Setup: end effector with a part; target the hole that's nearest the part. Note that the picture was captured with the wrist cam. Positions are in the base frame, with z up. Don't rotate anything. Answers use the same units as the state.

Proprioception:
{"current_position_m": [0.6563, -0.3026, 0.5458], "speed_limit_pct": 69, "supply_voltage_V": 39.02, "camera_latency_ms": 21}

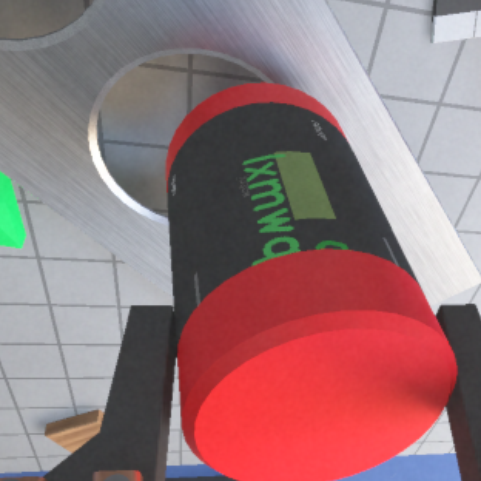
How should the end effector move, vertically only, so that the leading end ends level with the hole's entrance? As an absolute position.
[0.6563, -0.3026, 0.5340]
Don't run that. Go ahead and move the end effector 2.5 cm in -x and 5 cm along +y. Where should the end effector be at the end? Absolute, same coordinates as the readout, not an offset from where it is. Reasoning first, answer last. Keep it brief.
Now at [0.6563, -0.3026, 0.5458]
Move by [-0.0250, 0.0500, 0.0000]
x: 0.6563 - 0.0250 = 0.6313
y: -0.3026 + 0.0500 = -0.2526
z: 0.5458 + 0.0000 = 0.5458
Final answer: [0.6313, -0.2526, 0.5458]
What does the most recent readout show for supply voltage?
39.02 V
